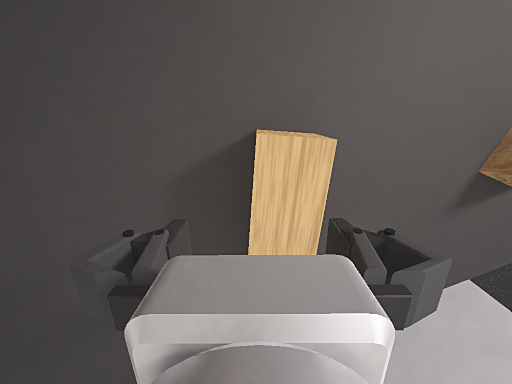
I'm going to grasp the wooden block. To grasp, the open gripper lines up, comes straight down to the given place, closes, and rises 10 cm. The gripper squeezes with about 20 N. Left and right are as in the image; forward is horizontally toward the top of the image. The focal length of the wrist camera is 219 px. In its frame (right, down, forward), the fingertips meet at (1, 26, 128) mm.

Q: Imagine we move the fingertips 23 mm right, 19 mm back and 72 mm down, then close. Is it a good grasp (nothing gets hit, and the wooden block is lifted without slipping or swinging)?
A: Yes.
